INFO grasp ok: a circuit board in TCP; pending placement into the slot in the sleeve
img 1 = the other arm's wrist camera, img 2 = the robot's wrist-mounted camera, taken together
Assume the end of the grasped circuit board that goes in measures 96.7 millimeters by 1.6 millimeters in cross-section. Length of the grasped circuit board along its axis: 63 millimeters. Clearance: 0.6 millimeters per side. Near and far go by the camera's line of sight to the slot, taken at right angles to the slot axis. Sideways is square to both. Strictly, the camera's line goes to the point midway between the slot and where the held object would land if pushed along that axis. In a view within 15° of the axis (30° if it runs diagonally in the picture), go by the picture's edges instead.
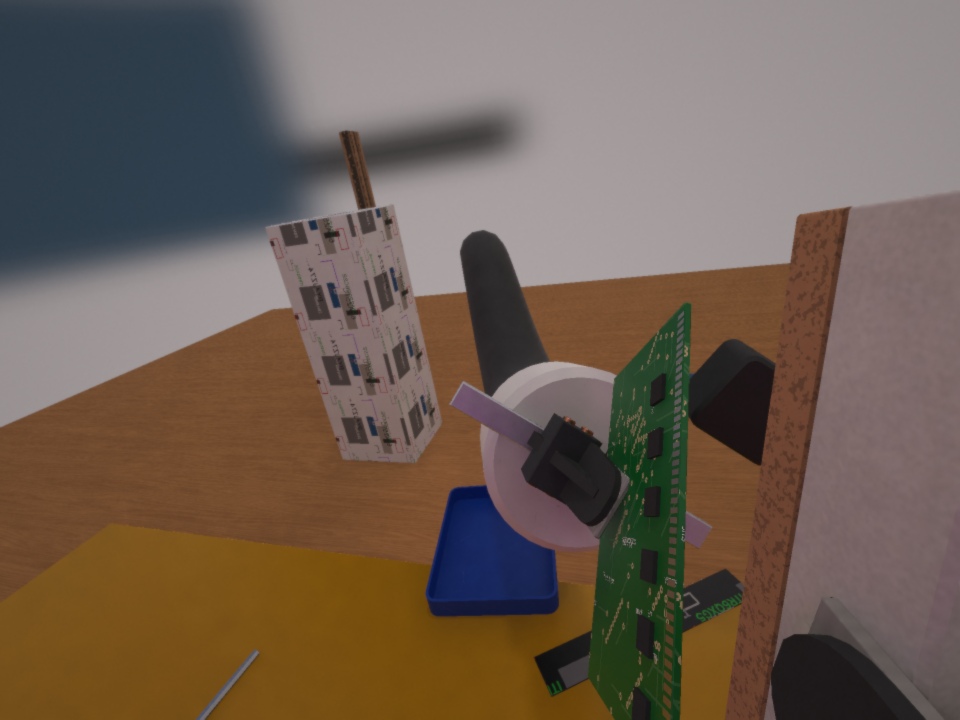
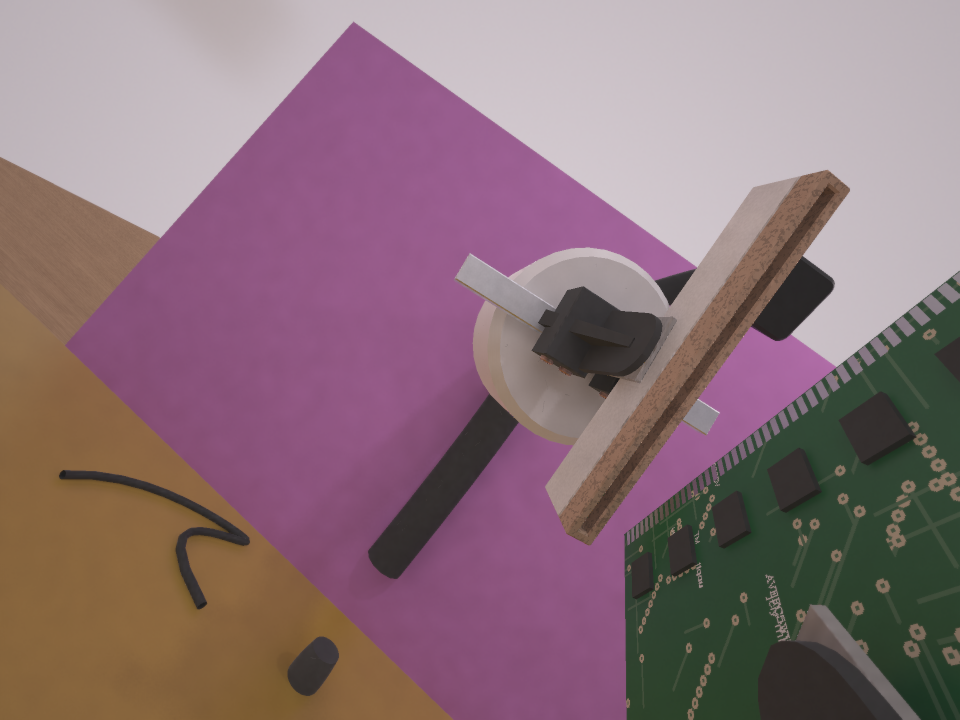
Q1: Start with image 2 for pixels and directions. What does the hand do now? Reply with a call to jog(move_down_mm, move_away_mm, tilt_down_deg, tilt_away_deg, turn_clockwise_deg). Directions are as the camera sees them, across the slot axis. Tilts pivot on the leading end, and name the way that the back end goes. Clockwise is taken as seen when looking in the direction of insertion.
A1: jog(-3.6, 0.2, -32, 7, 11)
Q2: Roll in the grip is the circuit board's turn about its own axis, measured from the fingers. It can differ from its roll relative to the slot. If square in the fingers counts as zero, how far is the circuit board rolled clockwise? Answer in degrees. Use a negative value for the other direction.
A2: 17
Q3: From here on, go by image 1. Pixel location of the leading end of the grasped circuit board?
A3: [682, 509]
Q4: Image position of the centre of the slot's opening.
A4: [769, 580]
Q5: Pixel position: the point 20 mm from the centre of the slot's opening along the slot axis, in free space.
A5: [698, 506]
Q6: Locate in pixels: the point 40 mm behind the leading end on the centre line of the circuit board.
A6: [624, 511]
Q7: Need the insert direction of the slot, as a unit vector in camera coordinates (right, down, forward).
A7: [0.03, 0.21, -0.98]
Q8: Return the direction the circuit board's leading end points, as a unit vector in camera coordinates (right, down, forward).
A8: [-0.01, -0.34, -0.94]
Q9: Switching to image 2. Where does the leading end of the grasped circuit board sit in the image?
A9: [768, 424]
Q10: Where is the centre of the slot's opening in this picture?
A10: [699, 372]
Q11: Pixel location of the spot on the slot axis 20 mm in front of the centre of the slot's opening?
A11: [760, 399]
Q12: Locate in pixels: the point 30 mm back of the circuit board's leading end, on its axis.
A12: [828, 590]
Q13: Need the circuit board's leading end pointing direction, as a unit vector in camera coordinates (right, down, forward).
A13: [0.24, -0.62, 0.75]
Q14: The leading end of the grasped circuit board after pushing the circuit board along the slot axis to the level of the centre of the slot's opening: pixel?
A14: [691, 385]
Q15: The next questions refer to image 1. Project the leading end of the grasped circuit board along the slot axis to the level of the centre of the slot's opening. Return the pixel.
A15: [763, 600]
